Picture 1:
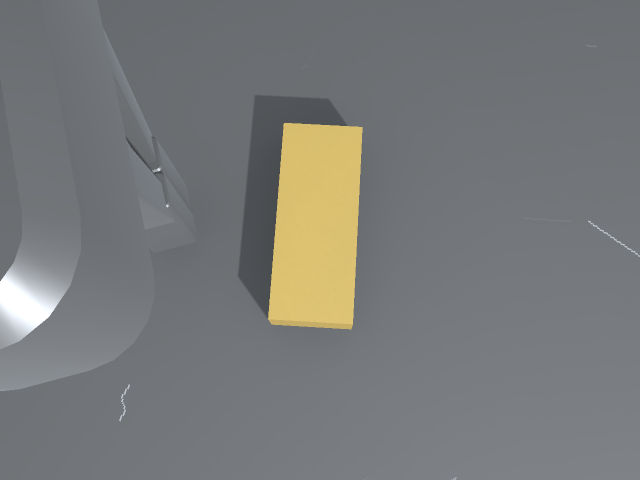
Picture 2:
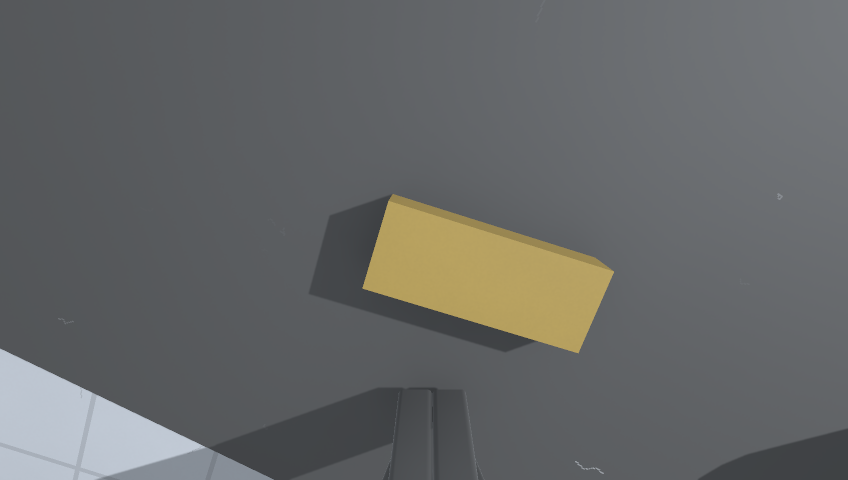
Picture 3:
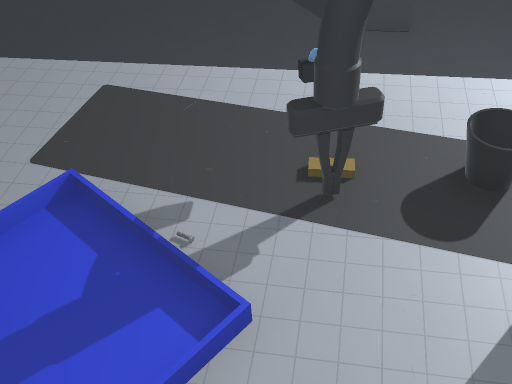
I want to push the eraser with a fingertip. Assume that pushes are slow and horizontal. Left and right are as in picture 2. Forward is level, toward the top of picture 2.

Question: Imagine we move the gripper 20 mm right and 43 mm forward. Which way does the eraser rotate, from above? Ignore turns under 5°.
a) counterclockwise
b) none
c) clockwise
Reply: a

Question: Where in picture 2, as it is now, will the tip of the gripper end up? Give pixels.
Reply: (505, 270)

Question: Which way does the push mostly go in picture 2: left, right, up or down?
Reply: up
